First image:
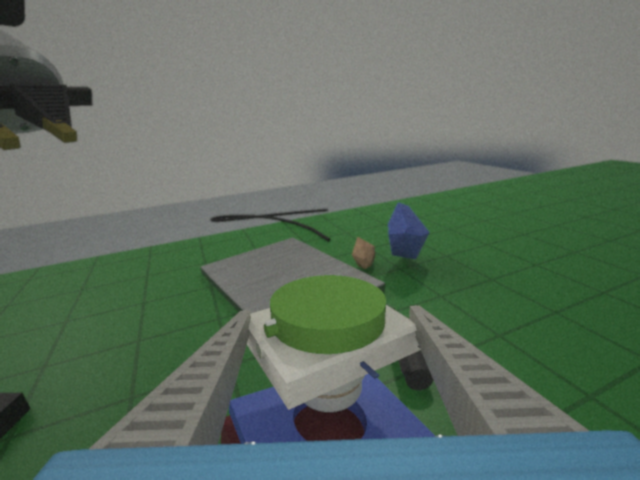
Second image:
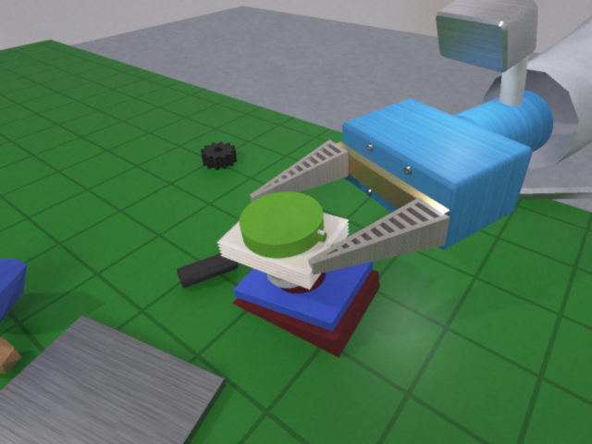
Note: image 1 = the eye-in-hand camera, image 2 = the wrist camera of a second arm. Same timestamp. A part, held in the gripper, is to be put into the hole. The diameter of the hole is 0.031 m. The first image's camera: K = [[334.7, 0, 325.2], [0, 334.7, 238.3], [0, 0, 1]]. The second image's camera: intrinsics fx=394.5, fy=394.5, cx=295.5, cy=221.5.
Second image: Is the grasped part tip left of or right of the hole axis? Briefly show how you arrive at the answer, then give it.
Leading end at [289, 271], hole at [301, 276]
Gap along the axis ≈ 8.6 mm
Pushed straight in, it lands at [292, 282]
Its miss has a component of 10.1 px left
Scale that way ≈ 1.61 px/mm
Offset = 10.1 / 1.61 = 6.3 mm
So: left
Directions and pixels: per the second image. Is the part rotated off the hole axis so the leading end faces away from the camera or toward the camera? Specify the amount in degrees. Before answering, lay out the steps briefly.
Leading end at [289, 271]
30 mm back along its center line: [283, 234]
If it were straight, that would be at [280, 231]
The difference has a component of 3.3 px toward the camera
At about 0.99 px/mm, that's 3.3 / 0.99 = 3.3 mm
Its tail end leans asin(3.3 / 30) = 6° that way, so its leading end points away from the camera
So: away, 6°
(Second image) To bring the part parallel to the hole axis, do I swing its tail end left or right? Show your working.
Leading end at [289, 271]
30 mm back along its center line: [283, 234]
If it were straight, that would be at [280, 231]
The difference has a component of 2.4 px right
At about 1.78 px/mm, that's 2.4 / 1.78 = 1.3 mm
Its tail end leans asin(1.3 / 30) = 2° that way, so its leading end points left
So: left
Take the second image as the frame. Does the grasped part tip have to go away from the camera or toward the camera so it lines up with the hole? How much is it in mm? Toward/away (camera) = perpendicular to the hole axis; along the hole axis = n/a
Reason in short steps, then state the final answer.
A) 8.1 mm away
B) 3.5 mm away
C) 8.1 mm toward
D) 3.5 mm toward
The second image: leading end at [289, 271], hole at [301, 276]
The first image: leading end at [329, 387], hole at [330, 417]
Let g be the gap along the axis, d the offset away from the second image's camera, and s the offset to the right in the second image
s ≈ -6.3 mm
In the second image it looks 4.2 mm out along the axis: 0.76 g + 0.65 d + 0.01 s = 4.2
In the first image it looks -1.9 mm across the axis (right is positive): 0.97 d - 0.23 s = -1.9
Solving: g = 8.6 mm, d = -3.5 mm
So: B
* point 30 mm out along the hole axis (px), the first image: [338, 356]
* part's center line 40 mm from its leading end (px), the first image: [327, 304]
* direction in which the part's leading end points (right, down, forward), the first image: [0.02, 0.96, 0.29]
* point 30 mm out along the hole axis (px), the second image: [293, 237]
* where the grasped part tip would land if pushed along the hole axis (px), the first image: [327, 404]
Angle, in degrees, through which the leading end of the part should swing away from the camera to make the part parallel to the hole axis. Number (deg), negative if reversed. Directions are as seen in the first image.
-1
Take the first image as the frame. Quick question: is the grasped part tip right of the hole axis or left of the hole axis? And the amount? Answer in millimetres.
left, 1.9 mm
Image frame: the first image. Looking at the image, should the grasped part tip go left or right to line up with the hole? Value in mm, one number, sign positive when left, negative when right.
-1.9
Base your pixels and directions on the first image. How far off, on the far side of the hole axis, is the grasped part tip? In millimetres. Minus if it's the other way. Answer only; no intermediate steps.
6.9
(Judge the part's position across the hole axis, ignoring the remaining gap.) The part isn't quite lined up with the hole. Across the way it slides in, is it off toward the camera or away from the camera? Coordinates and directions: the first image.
away
